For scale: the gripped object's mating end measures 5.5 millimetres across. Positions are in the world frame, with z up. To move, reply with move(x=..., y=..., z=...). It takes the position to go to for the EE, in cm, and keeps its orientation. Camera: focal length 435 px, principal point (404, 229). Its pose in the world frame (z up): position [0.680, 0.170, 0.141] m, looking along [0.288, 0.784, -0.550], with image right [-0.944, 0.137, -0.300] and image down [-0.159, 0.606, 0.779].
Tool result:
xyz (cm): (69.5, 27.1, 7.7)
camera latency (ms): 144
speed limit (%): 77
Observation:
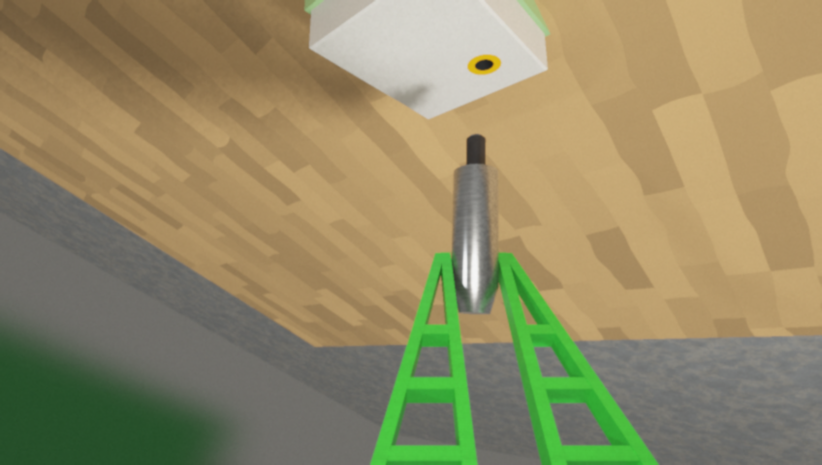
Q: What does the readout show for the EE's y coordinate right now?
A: 27.1
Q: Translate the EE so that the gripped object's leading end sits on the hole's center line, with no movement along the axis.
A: move(x=69.2, y=27.5, z=7.4)
